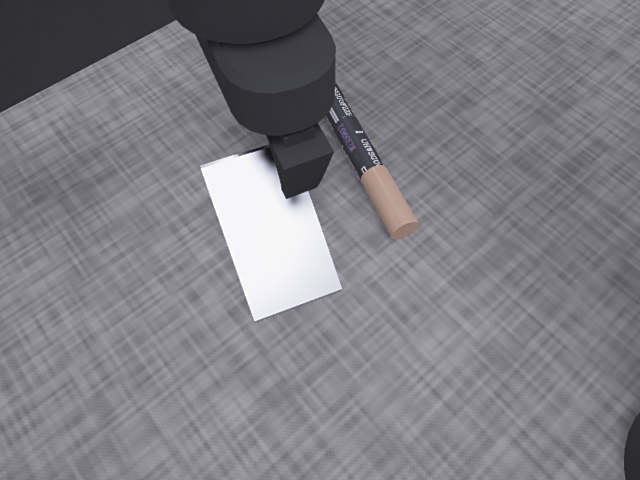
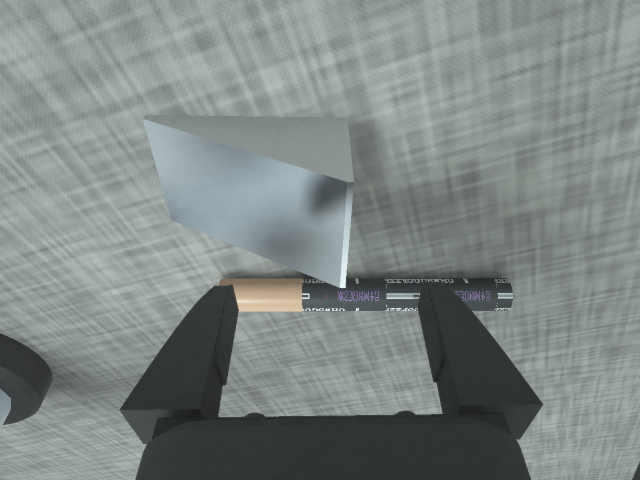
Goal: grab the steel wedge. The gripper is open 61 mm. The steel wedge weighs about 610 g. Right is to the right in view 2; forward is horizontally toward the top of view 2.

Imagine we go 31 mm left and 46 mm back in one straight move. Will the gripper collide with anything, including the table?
No
